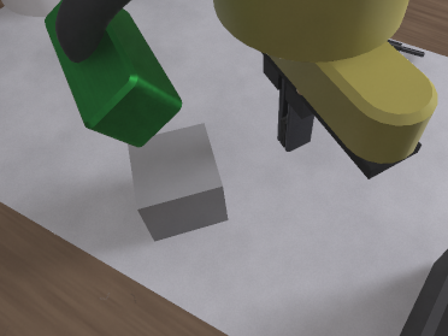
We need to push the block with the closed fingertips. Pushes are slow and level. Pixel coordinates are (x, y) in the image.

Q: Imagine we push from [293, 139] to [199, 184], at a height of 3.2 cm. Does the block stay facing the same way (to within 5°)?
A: No

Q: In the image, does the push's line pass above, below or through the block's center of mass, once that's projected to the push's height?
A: Below it

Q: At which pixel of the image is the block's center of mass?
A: [179, 182]
